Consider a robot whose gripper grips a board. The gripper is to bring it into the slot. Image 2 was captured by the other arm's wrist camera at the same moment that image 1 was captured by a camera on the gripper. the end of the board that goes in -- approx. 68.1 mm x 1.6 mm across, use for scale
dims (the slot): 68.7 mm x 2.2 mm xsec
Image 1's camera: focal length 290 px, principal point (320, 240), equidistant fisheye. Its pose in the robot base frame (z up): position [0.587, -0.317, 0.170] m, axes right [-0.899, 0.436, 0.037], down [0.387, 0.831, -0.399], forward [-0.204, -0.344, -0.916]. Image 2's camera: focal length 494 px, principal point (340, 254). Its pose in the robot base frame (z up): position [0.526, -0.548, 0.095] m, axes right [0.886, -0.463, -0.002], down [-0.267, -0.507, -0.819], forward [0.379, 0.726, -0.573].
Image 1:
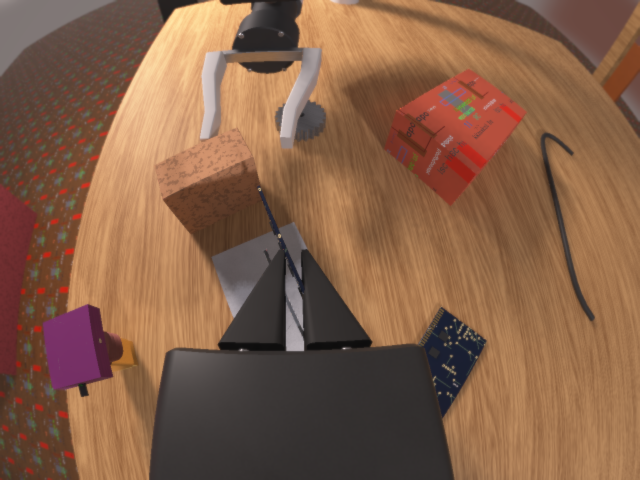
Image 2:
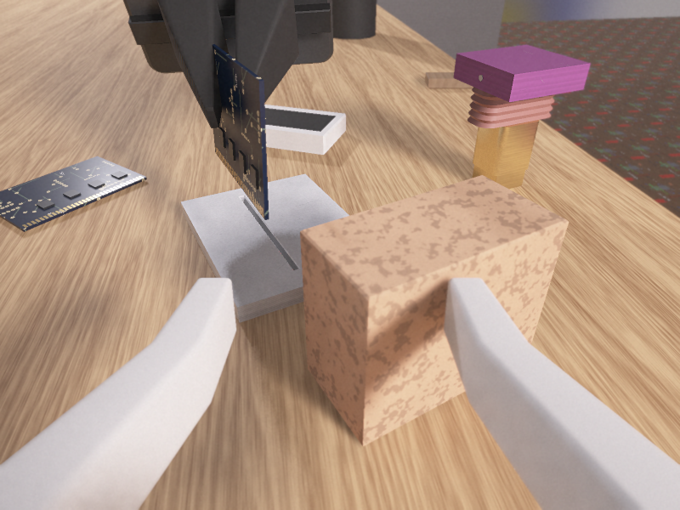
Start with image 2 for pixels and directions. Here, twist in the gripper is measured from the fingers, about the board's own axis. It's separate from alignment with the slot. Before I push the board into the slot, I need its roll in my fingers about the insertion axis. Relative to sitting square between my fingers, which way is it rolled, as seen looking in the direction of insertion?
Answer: Counterclockwise
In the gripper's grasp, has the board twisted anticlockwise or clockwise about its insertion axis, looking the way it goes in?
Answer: Anticlockwise
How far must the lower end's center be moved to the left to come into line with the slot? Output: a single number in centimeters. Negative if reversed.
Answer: -0.91
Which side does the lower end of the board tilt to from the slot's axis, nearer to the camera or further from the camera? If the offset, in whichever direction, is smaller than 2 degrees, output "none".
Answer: none
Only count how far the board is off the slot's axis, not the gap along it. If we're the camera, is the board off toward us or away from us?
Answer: toward us
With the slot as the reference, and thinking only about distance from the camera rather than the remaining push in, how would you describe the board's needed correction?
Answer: Further from the camera
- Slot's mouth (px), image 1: (283, 292)
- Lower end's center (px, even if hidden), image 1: (293, 273)
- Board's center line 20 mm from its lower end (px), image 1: (290, 263)
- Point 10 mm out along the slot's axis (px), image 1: (282, 288)
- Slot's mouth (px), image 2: (265, 228)
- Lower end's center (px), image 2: (238, 182)
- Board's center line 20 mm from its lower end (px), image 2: (235, 134)
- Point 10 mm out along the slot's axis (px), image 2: (263, 208)
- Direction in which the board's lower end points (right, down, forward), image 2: [-0.05, 0.84, 0.54]
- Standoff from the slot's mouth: 2.60 cm
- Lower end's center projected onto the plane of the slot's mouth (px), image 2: (245, 236)
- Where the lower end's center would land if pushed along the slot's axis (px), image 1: (295, 284)
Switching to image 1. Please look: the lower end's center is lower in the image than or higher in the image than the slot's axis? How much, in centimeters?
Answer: Higher, 0.61 cm
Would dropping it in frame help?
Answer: Yes
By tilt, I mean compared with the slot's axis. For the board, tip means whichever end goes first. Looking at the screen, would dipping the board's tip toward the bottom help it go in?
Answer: Yes
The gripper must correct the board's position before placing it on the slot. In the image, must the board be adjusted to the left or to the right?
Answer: To the left
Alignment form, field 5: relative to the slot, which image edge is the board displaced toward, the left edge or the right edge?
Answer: Right edge
